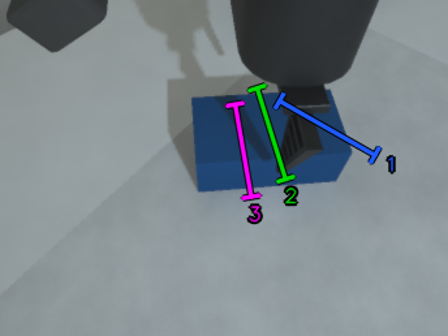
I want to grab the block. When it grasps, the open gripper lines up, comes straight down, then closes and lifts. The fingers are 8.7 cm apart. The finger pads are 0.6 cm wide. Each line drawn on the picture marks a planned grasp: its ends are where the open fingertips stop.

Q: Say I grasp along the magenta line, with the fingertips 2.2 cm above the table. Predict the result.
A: It's held firmly, and lifts cleanly.
